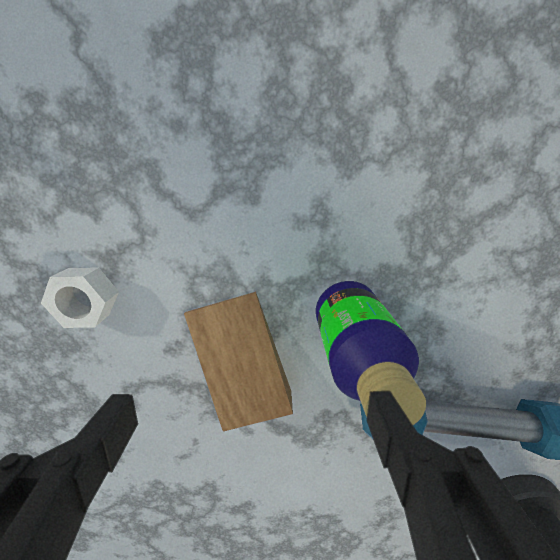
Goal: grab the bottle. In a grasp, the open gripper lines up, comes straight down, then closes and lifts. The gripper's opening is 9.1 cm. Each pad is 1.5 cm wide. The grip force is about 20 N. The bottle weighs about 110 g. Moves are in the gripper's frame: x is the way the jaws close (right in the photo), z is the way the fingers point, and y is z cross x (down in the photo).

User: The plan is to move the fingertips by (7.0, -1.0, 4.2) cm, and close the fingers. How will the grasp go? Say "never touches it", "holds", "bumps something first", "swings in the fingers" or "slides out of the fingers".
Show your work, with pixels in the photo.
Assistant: Open fingertips: (305, 331) and (482, 329)
Their height above the table: 7.9 cm
Way in: clear.
The fingers overlap it by 0.2 cm from their tips.
They meet a corner or a slope.
That's too steep for friction to hold.
Answer: slides out of the fingers
